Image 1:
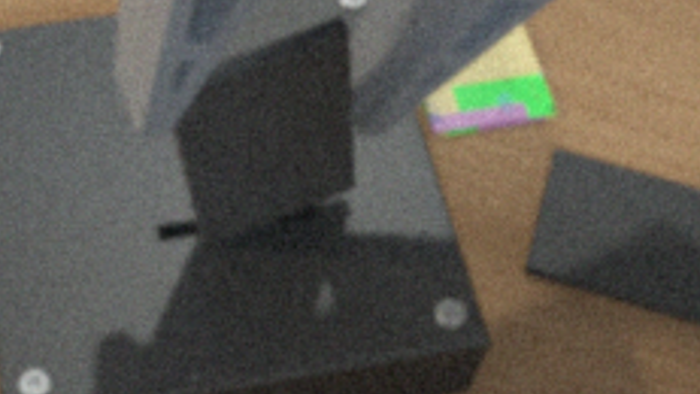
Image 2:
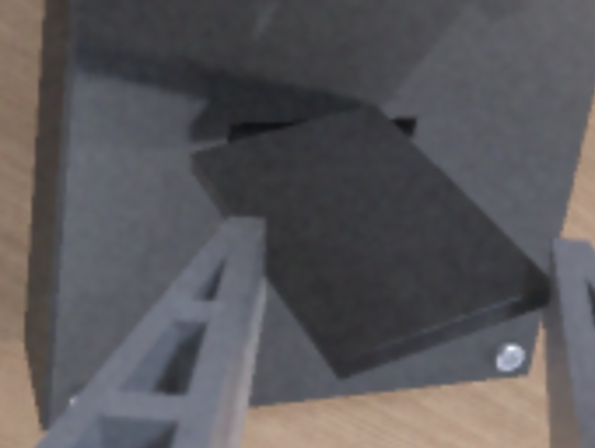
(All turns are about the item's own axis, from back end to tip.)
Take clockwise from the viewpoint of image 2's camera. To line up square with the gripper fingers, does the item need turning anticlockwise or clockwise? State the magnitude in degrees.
2 deg clockwise

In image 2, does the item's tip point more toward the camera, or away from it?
away

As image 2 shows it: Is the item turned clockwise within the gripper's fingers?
no
